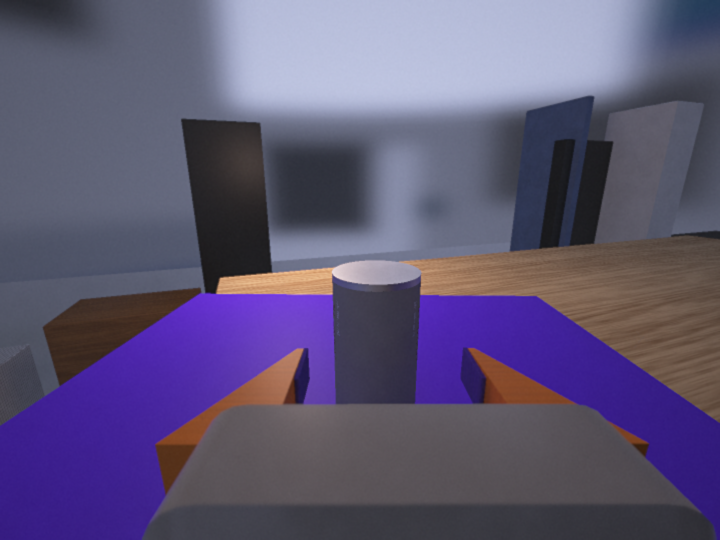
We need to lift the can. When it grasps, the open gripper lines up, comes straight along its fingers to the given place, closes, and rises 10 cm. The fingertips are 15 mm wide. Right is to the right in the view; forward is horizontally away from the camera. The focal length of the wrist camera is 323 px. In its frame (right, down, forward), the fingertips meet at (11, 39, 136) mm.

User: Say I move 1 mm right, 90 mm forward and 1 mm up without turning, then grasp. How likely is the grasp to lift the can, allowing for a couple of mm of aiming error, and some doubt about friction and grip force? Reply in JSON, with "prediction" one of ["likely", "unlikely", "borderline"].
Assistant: {"prediction": "unlikely"}

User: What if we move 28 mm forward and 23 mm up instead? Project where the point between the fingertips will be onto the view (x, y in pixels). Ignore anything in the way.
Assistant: (381, 289)

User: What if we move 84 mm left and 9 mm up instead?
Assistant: (181, 345)
